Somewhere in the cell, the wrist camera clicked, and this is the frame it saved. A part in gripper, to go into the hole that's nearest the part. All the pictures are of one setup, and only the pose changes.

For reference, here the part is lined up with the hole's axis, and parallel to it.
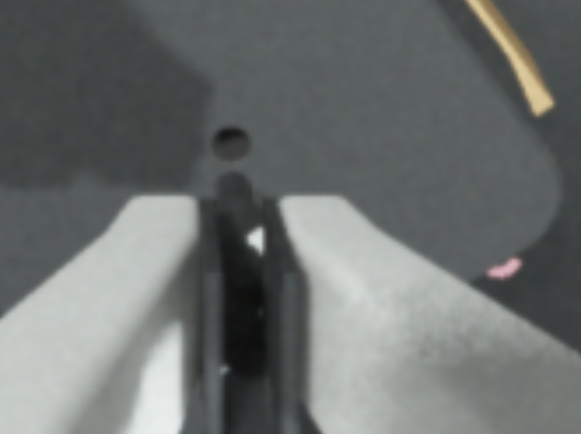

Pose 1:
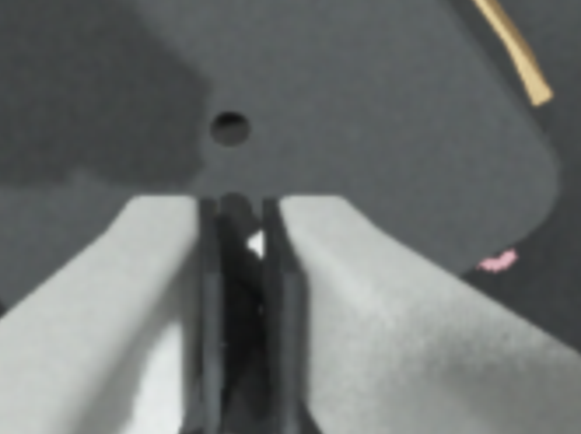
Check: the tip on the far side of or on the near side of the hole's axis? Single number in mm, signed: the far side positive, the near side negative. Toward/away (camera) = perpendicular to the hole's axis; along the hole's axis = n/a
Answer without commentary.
+5.0
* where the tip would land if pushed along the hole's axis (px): x=230, y=163

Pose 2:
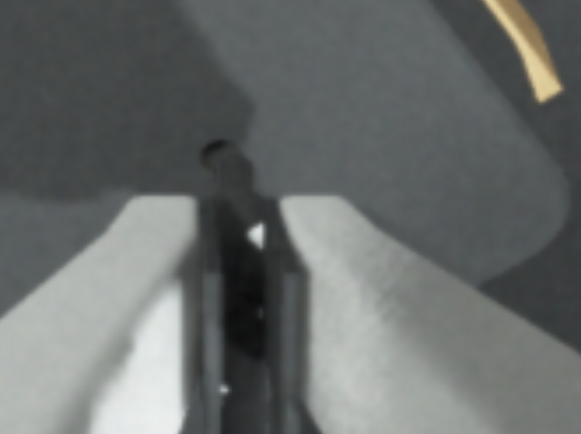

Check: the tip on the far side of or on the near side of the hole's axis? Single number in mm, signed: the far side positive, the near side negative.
+0.4

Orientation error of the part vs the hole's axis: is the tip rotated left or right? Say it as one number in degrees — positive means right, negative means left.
0
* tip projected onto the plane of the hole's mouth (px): x=234, y=160

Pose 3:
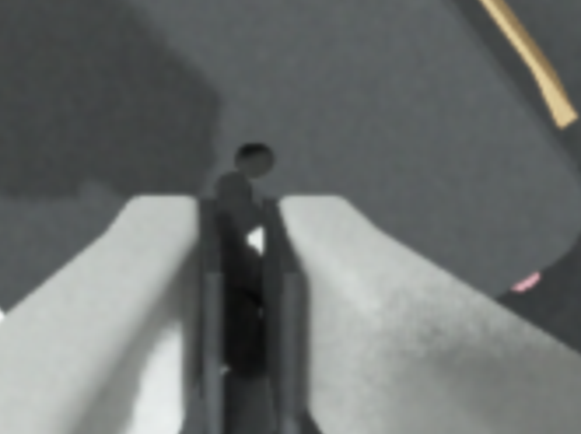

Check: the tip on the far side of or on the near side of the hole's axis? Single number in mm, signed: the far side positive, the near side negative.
-1.0

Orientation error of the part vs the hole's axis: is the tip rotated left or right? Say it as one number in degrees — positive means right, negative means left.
0
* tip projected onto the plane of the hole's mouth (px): x=231, y=156

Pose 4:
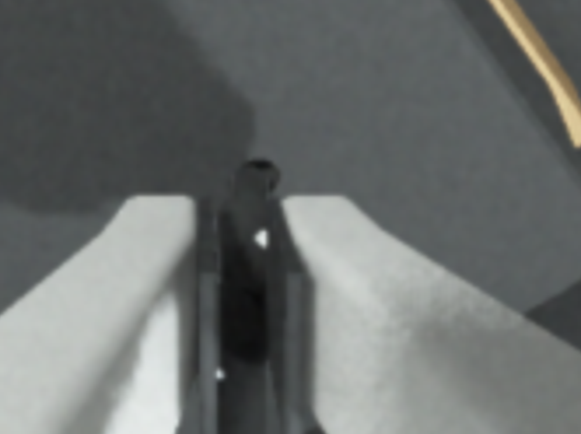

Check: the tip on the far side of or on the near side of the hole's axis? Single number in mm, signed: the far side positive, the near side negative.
-0.8

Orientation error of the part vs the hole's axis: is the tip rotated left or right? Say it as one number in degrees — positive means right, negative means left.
+2
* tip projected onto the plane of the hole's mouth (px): x=248, y=172
